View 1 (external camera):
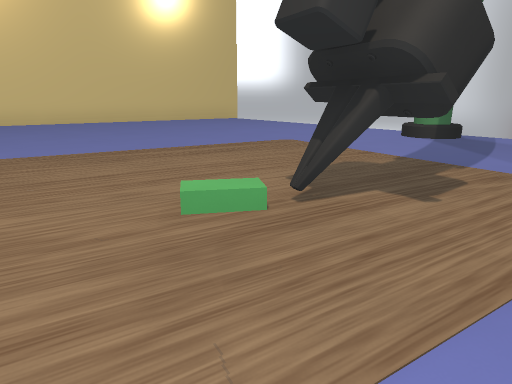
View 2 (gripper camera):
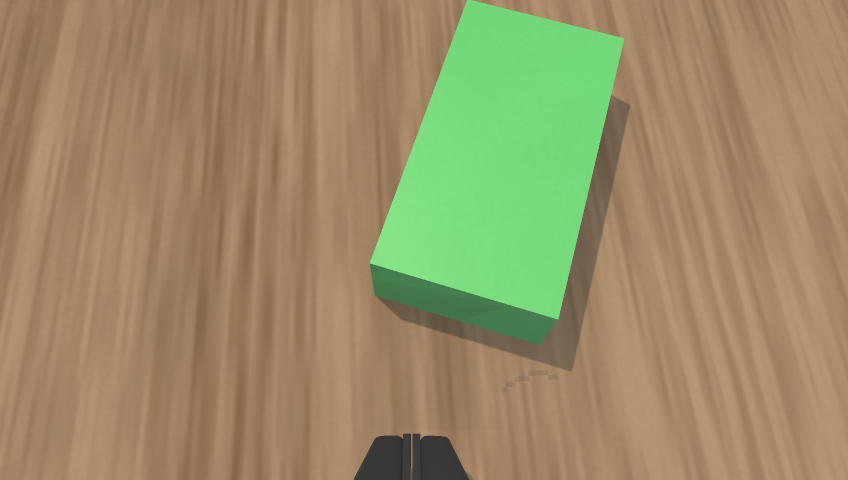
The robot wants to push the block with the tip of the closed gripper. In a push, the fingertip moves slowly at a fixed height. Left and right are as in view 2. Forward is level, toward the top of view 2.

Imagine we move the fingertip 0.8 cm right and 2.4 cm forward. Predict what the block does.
It slides along with almost no turn.

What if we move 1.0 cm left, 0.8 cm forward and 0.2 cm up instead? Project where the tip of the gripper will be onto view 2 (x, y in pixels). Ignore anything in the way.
[324, 376]
